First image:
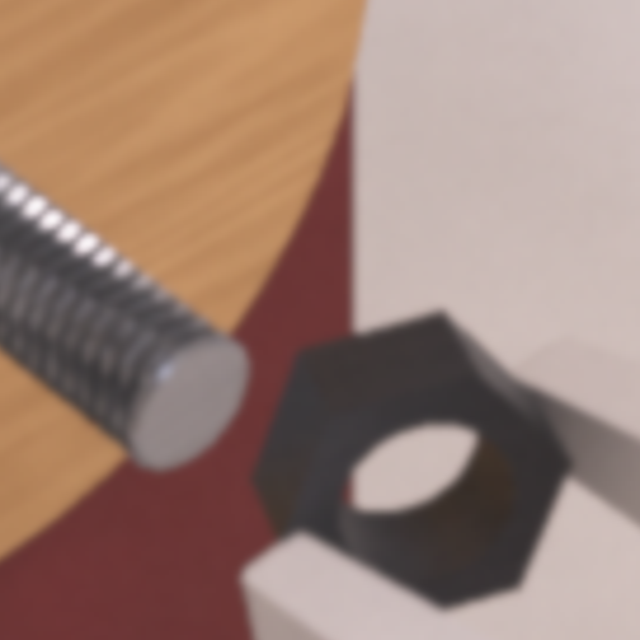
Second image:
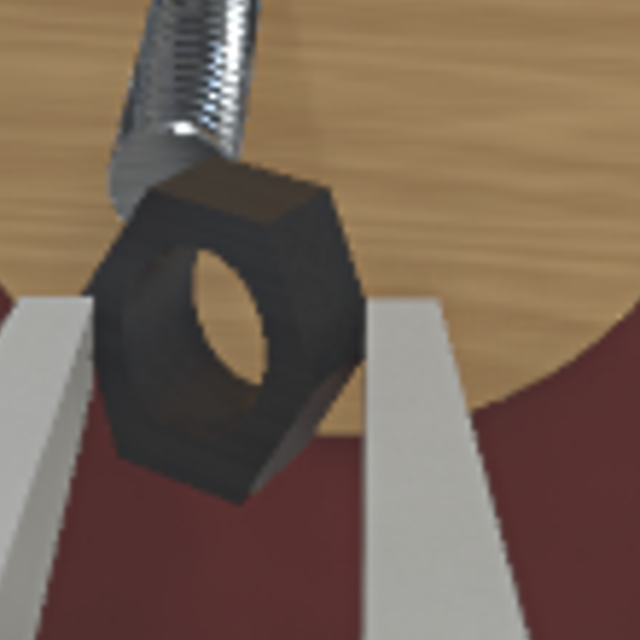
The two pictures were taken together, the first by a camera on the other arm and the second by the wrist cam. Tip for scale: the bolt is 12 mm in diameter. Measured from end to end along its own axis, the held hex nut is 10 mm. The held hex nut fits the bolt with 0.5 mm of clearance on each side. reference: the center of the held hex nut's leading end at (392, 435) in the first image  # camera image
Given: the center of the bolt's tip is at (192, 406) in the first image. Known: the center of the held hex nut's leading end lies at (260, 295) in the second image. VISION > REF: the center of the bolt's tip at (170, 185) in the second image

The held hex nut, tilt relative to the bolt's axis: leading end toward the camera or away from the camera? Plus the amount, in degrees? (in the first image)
away, 30°

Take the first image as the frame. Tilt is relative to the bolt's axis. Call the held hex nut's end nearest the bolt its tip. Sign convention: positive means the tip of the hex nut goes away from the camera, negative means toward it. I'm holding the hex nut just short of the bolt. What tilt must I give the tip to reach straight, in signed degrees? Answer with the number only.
-30

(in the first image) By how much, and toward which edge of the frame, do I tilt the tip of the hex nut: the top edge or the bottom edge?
15° toward the bottom edge

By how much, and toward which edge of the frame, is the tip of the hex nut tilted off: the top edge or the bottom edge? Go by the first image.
15° toward the top edge

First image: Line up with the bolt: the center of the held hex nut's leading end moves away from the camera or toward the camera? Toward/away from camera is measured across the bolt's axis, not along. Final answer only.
toward

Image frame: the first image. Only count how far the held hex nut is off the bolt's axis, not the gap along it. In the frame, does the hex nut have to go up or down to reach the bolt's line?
It has to go down in the frame.

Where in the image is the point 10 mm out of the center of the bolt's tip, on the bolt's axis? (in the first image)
(283, 477)

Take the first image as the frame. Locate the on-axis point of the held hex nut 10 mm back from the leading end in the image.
(427, 503)

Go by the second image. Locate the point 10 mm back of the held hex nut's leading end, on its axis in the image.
(193, 340)

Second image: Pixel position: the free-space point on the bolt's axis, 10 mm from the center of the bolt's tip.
(154, 265)

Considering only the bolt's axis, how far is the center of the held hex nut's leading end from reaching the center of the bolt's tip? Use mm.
12.1 mm

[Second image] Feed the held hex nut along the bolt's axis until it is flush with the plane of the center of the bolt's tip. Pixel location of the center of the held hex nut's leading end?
(270, 195)

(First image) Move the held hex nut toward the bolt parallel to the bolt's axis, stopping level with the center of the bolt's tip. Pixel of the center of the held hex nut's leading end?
(281, 351)

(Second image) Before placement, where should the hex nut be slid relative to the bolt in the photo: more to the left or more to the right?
It should be slid more to the left.

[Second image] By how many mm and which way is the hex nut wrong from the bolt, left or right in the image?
9.0 mm right

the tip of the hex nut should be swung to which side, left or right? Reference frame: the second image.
left
